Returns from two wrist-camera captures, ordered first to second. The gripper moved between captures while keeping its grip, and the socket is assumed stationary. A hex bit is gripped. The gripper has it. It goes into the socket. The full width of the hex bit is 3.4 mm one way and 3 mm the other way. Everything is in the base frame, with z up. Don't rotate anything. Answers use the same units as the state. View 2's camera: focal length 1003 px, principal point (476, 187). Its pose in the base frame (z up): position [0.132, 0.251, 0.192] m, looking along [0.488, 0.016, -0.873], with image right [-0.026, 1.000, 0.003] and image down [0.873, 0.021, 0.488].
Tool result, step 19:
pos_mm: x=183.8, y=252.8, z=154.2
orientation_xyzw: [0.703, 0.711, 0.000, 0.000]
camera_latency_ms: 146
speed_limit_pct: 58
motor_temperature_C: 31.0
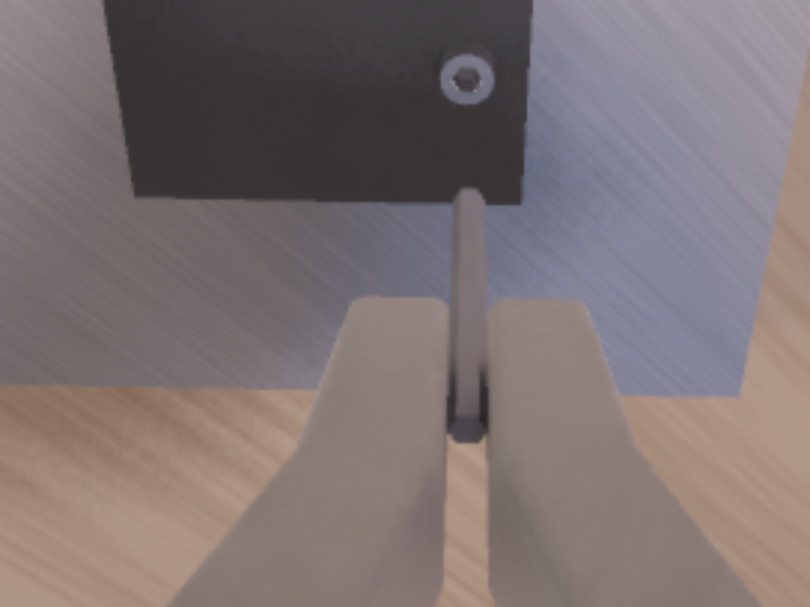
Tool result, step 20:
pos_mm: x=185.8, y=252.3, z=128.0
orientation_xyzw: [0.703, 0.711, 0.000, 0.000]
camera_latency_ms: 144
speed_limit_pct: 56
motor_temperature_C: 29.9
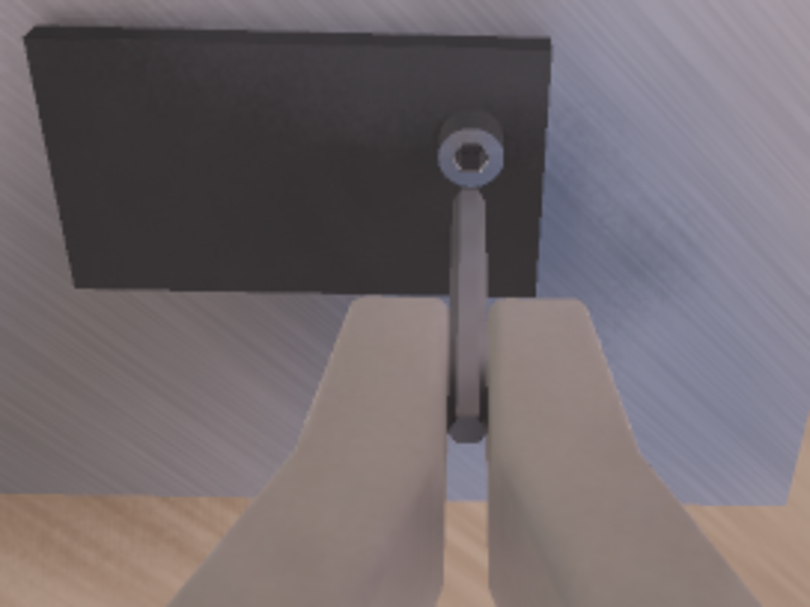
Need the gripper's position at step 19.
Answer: x=183.8, y=252.8, z=154.2
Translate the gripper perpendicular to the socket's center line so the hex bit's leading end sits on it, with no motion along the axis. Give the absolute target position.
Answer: x=183.3, y=252.5, z=128.0
